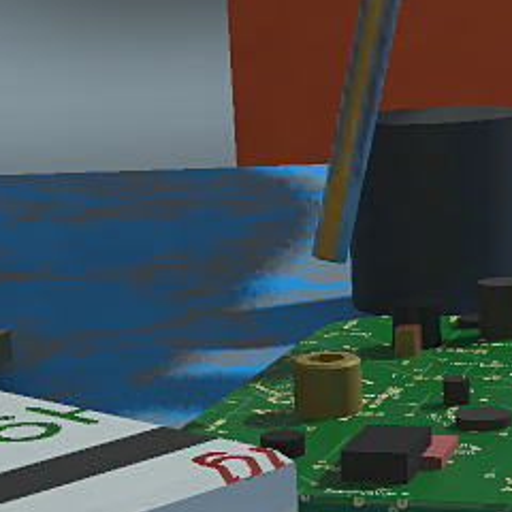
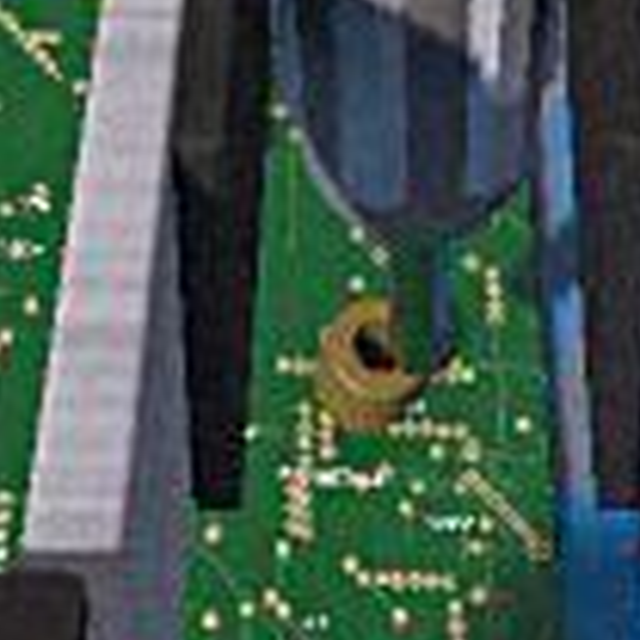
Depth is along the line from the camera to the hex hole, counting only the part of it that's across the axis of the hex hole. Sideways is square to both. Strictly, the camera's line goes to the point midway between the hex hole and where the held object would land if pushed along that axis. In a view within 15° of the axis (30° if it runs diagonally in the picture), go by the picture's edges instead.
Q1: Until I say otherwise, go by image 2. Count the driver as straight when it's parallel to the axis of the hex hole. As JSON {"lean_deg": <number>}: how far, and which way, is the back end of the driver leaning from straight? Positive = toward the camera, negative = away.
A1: {"lean_deg": 13.1}
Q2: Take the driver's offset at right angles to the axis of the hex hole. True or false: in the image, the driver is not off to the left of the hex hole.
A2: True
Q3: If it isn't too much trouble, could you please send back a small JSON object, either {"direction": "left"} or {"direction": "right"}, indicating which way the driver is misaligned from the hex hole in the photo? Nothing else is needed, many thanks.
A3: {"direction": "right"}
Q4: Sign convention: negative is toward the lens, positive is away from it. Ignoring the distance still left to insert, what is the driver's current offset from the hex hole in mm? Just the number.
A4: -4.7
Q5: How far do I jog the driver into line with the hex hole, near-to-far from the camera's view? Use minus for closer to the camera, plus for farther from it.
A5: +4.7 mm
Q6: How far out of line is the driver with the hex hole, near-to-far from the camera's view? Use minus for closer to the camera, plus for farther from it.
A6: -4.7 mm
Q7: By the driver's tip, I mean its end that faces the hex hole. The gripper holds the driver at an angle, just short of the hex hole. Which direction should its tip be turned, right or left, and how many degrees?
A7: Left, 7.2 degrees
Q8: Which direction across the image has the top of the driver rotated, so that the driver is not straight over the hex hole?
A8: Left
